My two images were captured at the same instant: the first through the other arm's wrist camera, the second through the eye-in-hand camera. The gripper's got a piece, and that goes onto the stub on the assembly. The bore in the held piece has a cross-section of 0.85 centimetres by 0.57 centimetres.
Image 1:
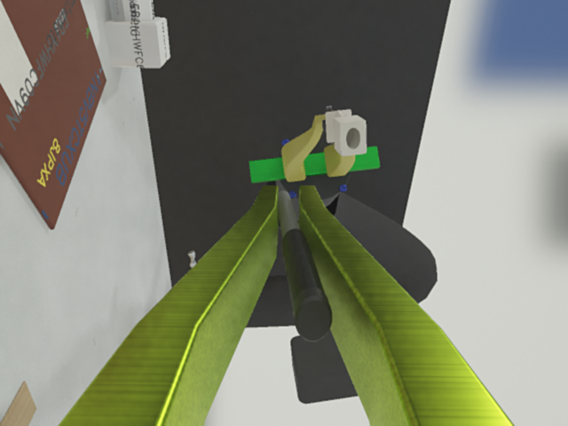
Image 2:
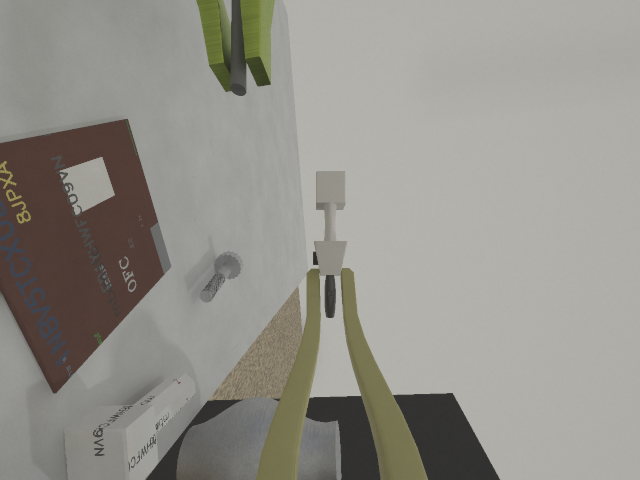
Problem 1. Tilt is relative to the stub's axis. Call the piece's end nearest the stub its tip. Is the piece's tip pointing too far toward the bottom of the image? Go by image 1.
Yes
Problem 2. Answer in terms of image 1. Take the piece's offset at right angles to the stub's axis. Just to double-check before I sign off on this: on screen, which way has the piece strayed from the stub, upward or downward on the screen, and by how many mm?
Upward, 16.0 mm
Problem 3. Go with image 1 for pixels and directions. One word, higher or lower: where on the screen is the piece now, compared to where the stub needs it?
higher
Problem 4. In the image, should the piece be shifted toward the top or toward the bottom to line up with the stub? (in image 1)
Toward the bottom
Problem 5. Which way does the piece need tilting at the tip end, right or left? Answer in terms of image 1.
Left
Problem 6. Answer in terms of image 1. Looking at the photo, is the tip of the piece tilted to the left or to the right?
To the right.
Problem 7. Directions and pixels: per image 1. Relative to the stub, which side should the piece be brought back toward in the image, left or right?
Left
